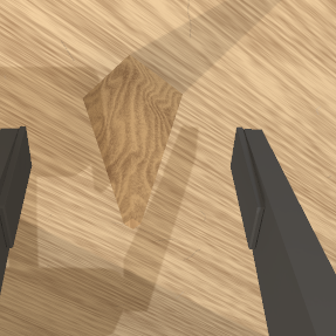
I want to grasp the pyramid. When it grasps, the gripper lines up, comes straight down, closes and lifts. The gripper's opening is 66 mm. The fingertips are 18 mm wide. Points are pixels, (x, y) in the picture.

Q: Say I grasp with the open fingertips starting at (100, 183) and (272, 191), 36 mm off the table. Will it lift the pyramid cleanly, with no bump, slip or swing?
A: No.
